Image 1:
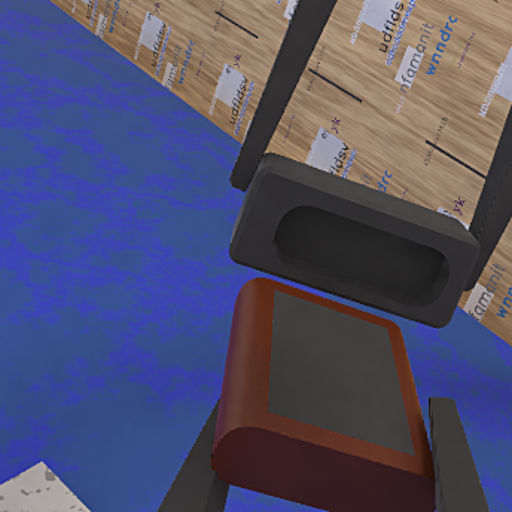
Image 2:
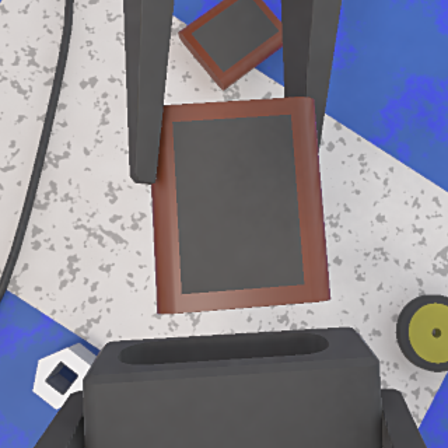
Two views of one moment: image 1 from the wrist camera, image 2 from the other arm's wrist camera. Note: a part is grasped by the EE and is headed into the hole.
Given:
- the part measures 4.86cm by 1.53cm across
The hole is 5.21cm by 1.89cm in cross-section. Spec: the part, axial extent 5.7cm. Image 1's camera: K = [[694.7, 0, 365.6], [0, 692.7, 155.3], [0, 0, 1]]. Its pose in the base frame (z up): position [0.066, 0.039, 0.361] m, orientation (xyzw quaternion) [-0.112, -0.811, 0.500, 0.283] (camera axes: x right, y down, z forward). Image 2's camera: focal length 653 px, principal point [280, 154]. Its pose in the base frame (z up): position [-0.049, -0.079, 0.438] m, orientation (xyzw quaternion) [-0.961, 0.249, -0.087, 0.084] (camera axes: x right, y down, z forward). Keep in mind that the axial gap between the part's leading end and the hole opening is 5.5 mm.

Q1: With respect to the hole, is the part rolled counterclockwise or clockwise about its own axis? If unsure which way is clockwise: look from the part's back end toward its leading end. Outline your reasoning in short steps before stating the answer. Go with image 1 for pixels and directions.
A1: Across its leading end, its midline runs from [238, 294] to [397, 348]
Matched to the hole, that would run from [236, 296] to [399, 345]
So it's rolled about 2° clockwise
Final answer: Clockwise
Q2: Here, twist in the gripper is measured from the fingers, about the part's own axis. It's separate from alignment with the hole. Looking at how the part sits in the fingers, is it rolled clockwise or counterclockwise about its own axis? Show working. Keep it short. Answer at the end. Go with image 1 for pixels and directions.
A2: Across its leading end, its midline runs from [238, 294] to [397, 348]
Square in the fingers, that would run from [232, 327] to [406, 316]
So it's rolled about 25° clockwise
Final answer: Clockwise
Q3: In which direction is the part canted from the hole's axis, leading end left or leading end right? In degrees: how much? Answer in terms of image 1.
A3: 4° right
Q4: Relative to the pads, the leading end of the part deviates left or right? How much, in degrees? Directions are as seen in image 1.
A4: 7° left
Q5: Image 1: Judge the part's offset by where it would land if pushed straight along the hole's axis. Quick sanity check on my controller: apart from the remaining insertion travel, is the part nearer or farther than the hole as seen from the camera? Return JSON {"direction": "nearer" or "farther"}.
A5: {"direction": "farther"}
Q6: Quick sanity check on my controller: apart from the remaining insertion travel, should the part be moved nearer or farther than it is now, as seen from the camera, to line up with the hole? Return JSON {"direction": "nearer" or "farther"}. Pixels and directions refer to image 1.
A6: {"direction": "nearer"}
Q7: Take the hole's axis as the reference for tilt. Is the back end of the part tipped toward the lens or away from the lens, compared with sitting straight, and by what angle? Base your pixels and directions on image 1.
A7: Away from the lens, 8°
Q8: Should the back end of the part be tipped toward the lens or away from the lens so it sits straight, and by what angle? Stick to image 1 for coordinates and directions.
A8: Toward the lens, 8°
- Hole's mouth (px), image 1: [363, 257]
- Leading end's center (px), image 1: [320, 321]
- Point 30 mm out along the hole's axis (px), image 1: [378, 299]
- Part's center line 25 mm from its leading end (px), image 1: [323, 378]
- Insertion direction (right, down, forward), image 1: [-0.13, -0.19, 0.97]
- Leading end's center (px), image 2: [244, 305]
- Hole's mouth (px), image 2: [225, 347]
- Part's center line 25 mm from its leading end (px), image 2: [238, 216]
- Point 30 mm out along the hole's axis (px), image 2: [220, 228]
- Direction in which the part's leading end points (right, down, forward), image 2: [0.07, 0.99, -0.14]
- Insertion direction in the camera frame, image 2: [0.04, 1.00, 0.01]
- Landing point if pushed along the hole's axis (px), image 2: [245, 325]
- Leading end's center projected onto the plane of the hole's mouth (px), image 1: [318, 313]
